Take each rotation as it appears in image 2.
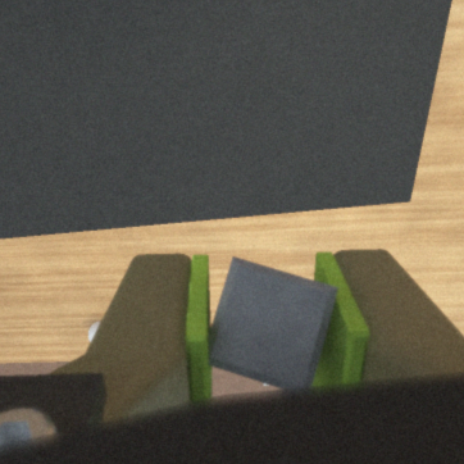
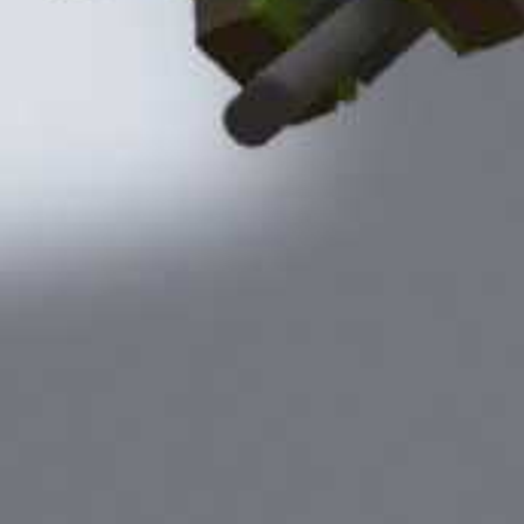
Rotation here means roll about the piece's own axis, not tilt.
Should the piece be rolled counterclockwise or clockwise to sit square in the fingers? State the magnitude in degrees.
clockwise, 19°
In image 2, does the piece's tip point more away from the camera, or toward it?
toward
